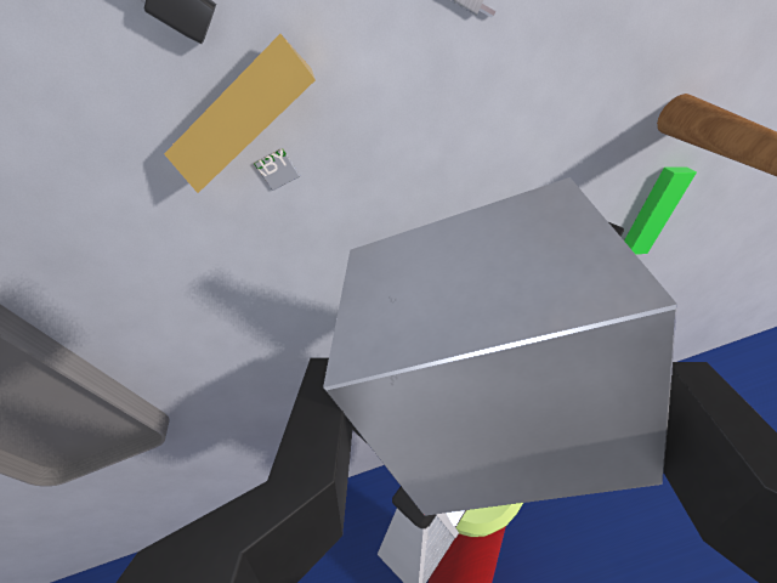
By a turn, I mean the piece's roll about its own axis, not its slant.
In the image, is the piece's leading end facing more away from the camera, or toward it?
Away
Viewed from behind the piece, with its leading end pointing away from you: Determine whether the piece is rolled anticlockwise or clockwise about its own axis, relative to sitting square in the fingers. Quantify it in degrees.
22 degrees anticlockwise
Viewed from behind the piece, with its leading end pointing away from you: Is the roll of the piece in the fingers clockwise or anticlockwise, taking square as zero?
Anticlockwise
